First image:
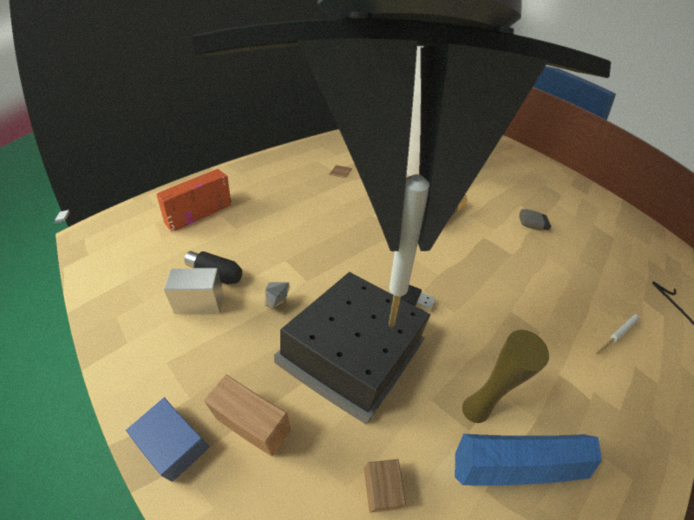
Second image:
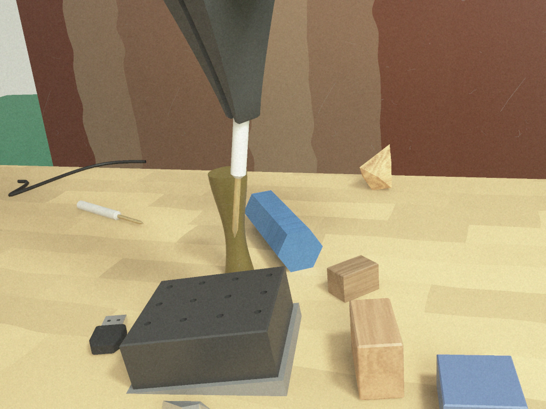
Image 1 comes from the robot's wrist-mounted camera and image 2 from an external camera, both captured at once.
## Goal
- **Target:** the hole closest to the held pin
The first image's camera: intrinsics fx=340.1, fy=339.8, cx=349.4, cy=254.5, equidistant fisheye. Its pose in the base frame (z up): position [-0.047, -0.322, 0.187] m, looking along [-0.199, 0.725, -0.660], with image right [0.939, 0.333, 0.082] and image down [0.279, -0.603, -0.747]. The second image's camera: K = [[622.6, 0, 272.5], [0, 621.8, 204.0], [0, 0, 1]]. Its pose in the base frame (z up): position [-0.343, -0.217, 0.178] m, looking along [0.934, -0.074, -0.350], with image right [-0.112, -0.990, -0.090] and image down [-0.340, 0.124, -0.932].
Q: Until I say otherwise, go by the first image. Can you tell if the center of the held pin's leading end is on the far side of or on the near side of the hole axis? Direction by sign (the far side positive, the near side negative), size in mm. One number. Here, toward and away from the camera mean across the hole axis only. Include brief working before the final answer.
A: The first image: leading end at (390, 328), hole at (385, 350)
The second image: leading end at (234, 237), hole at (235, 279)
Let g be the gap along the axis, d the offset away from the first image's camera, and s the offset to the right in the first image
s ≈ -1.4 mm
In the first image it looks 11.3 mm out along the axis: 0.65 g + 0.76 d = 11.3
In the second image it looks 20.5 mm out along the axis: 0.91 g + 0.03 d + 0.42 s = 20.5
Solving: g = 23.3 mm, d = -5.1 mm
Answer: -5.1
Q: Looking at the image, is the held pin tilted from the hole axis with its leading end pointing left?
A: no
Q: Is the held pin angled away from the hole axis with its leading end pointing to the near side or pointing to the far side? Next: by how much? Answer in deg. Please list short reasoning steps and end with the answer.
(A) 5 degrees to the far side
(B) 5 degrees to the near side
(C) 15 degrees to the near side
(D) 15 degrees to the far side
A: If it were straight, the held pin would be seen about 44° from end-on
It's seen about 29° from end-on
Its rear end leans 44 - 29 = 15° to the near side, so its leading end points to the far side
Answer: D
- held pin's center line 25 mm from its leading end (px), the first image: (396, 300)
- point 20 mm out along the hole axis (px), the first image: (394, 326)
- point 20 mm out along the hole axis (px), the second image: (226, 244)
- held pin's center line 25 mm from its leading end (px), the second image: (237, 191)
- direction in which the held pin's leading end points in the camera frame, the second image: [-0.07, 0.93, 0.37]
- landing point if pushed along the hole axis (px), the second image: (244, 278)
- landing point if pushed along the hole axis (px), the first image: (380, 356)
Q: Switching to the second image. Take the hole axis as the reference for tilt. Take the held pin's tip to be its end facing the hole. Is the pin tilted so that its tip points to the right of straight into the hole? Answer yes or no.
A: no
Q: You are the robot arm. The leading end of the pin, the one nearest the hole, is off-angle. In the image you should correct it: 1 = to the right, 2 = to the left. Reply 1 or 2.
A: 1
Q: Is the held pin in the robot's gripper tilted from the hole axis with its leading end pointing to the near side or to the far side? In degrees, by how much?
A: far side, 4 degrees
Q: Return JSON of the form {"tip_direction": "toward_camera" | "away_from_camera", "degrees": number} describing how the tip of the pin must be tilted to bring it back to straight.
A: {"tip_direction": "toward_camera", "degrees": 4}
